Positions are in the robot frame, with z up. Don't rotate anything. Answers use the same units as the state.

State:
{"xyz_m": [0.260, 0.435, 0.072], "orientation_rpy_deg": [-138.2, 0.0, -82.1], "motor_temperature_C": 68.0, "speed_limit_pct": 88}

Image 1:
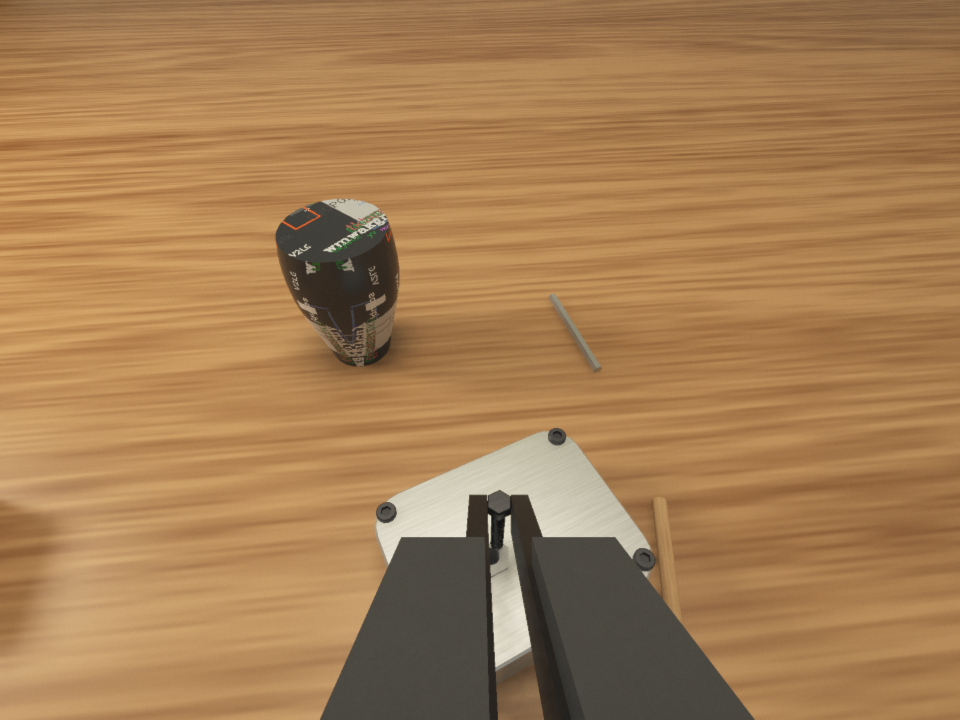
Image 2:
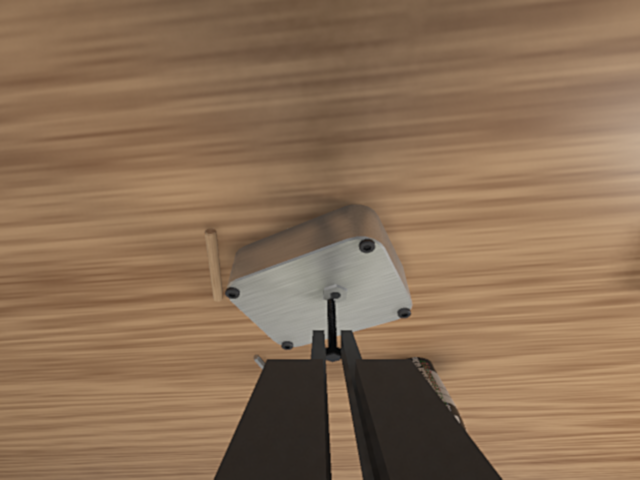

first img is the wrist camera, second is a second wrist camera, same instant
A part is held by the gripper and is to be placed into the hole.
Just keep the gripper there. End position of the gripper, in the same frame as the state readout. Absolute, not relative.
[0.260, 0.435, 0.072]
